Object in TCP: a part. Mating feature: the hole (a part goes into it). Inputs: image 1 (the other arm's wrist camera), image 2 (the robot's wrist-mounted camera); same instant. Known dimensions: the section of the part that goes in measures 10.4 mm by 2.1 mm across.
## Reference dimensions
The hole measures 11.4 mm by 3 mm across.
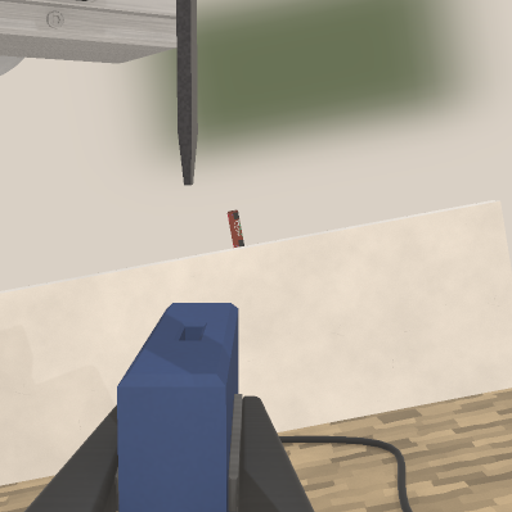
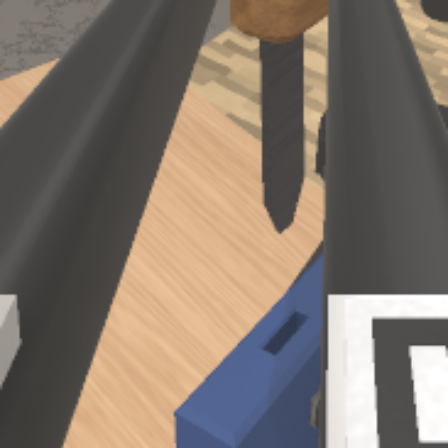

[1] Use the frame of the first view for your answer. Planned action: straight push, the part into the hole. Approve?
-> Yes. It's lined up and straight, so push it straight in.
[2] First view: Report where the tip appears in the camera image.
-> (188, 185)
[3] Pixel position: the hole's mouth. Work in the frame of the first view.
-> (191, 330)
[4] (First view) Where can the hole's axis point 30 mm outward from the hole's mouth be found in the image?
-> (189, 137)
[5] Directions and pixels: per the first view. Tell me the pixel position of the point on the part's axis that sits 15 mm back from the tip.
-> (187, 86)
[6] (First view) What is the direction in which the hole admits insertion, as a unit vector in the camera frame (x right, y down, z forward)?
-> [0.00, 1.00, 0.09]
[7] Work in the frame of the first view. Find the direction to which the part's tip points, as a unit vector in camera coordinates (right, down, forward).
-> [0.00, 1.00, 0.09]
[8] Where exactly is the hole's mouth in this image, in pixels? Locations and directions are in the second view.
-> (285, 330)
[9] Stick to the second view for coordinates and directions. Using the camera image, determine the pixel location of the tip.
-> (284, 227)
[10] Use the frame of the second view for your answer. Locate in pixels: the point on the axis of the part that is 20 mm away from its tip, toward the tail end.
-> (283, 131)
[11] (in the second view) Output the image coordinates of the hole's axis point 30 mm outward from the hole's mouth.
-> (283, 192)
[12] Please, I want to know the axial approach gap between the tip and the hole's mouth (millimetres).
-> 22.8 mm
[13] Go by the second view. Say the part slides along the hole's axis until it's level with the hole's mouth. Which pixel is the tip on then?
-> (286, 331)
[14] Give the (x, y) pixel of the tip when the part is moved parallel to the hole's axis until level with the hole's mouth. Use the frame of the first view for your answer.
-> (189, 330)
